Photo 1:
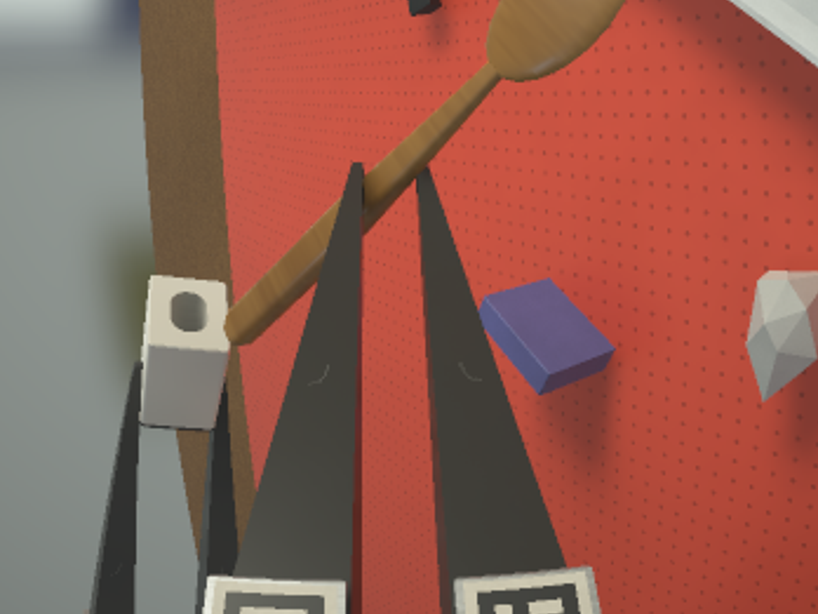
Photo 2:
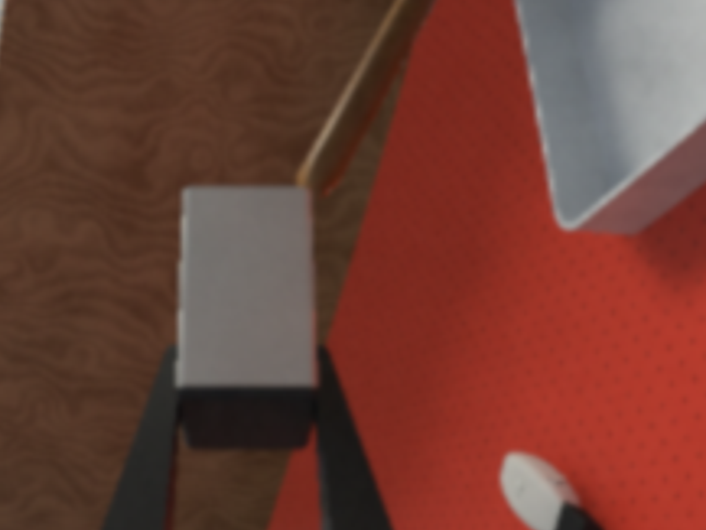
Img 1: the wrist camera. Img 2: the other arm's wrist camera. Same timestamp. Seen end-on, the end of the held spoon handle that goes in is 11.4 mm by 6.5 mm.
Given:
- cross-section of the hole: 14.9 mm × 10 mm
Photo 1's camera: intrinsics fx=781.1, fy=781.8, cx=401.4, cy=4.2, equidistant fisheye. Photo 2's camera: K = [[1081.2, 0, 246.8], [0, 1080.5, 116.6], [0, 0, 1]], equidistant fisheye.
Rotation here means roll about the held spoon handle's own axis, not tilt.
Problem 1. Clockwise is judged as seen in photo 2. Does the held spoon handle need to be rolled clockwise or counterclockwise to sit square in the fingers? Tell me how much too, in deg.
counterclockwise, 34°
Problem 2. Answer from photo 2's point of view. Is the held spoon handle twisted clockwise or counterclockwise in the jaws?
clockwise
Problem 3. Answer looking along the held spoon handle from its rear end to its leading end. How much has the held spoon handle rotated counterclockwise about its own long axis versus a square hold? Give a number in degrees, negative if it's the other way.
+34
